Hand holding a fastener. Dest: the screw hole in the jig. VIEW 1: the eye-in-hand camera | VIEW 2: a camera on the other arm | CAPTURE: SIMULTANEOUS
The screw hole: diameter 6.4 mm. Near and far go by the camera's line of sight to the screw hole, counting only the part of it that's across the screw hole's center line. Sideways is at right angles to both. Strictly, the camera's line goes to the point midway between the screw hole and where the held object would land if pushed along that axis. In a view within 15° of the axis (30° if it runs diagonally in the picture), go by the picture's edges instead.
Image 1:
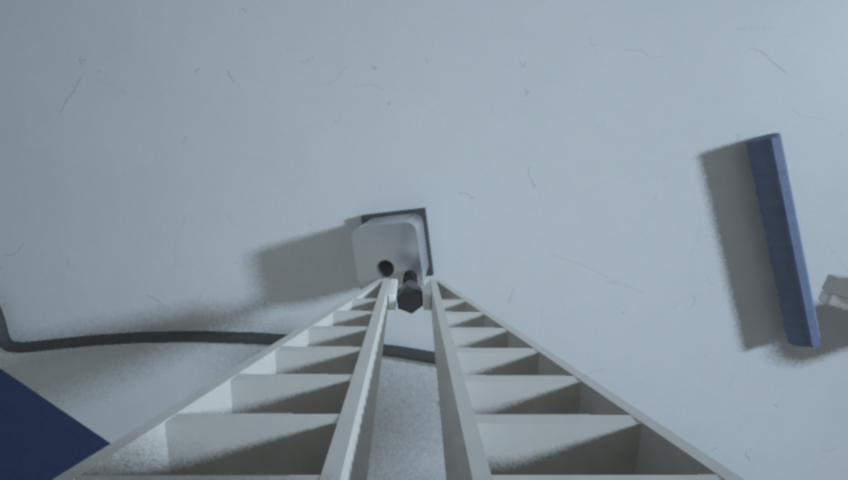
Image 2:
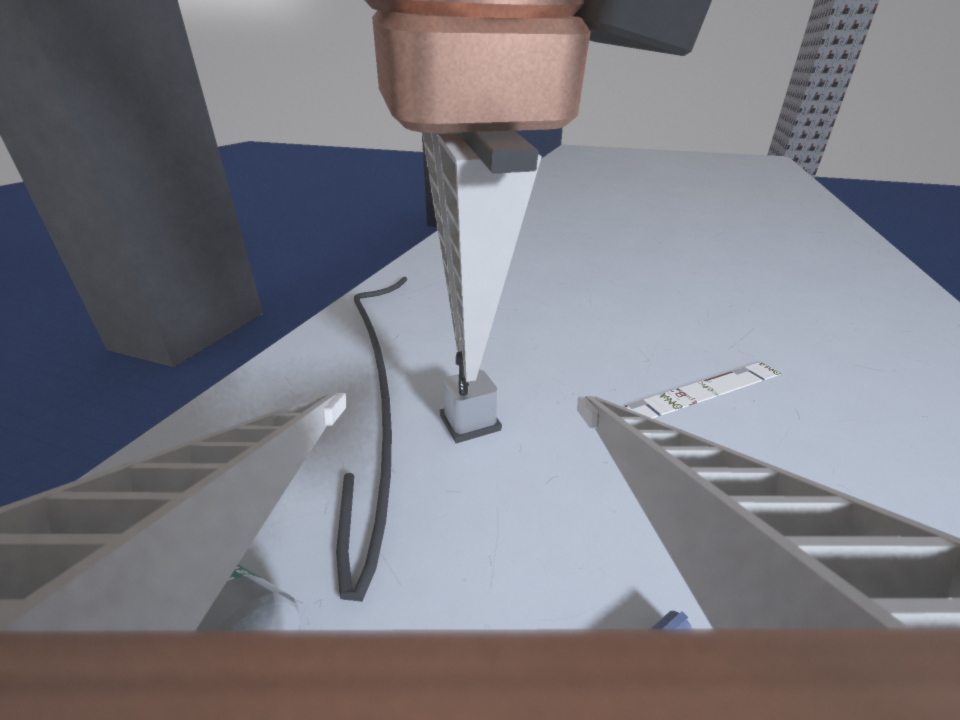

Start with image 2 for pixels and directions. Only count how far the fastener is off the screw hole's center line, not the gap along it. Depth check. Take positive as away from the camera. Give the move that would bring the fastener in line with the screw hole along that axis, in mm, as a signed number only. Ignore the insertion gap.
+9.4
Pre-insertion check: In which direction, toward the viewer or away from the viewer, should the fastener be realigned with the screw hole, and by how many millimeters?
Away from the viewer, 9.4 mm
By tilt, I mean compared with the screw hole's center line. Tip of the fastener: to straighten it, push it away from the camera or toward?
Toward
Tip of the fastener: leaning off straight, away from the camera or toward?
Away
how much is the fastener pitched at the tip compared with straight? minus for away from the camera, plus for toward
-6.8°
